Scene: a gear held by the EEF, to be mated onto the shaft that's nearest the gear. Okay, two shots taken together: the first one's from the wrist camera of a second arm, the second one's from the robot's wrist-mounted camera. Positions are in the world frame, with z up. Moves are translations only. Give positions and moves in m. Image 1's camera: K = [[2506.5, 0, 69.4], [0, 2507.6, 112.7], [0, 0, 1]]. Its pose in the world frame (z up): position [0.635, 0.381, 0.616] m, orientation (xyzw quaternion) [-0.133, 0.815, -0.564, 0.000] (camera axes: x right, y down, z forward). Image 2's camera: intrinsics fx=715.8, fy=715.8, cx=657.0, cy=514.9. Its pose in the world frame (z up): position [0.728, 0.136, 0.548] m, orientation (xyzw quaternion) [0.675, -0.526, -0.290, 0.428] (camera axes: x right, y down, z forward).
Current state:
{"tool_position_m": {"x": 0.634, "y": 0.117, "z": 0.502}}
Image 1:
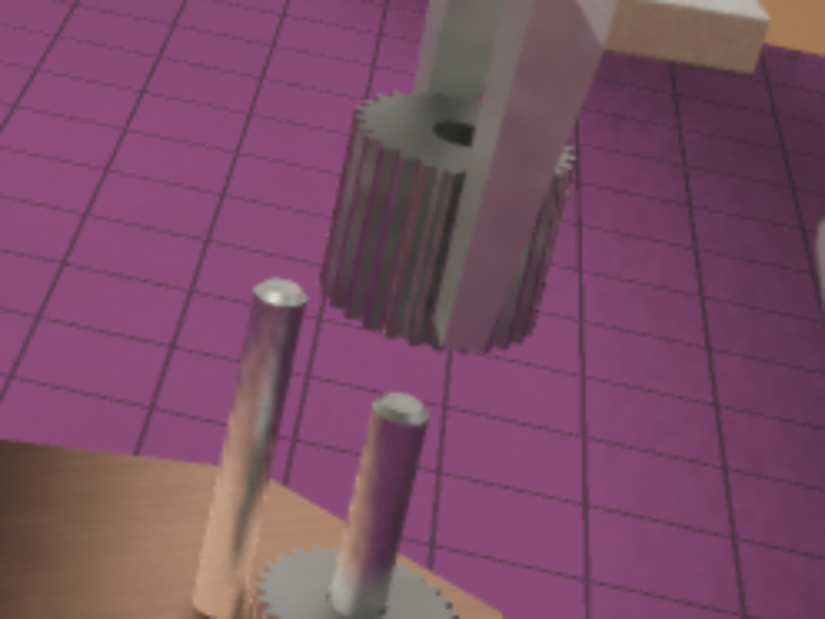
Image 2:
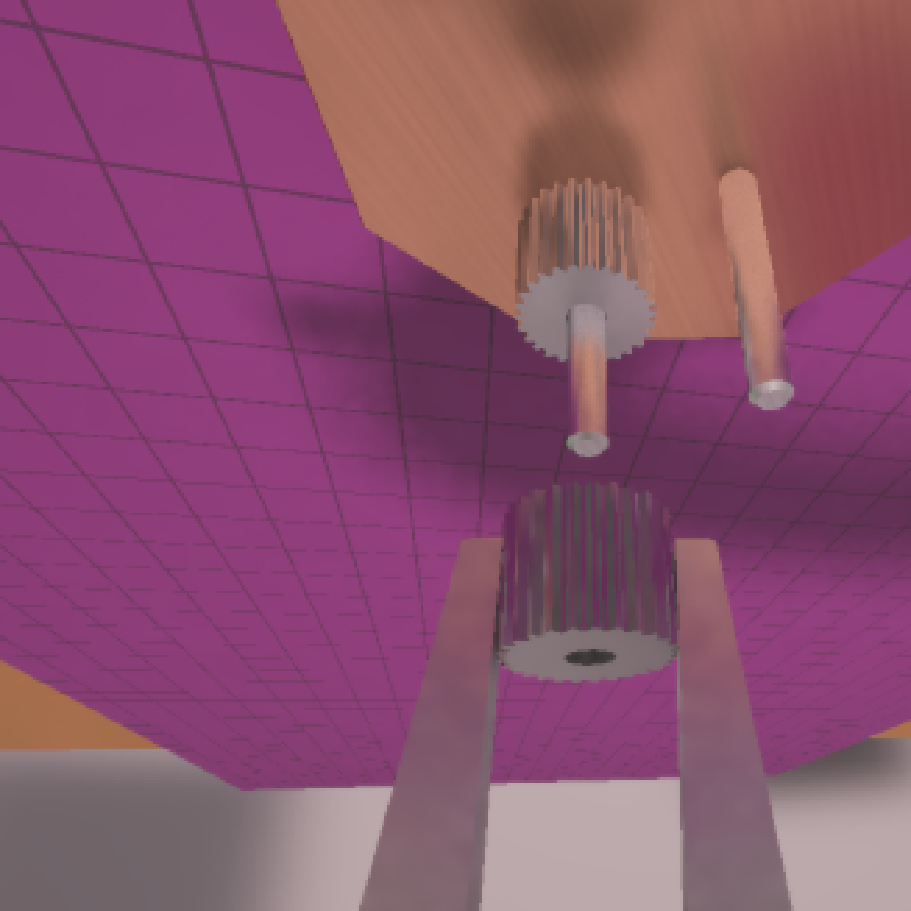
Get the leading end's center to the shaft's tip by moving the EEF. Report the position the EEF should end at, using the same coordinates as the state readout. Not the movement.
{"x": 0.634, "y": 0.117, "z": 0.489}
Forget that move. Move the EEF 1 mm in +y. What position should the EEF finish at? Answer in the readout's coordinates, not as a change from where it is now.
{"x": 0.634, "y": 0.118, "z": 0.502}
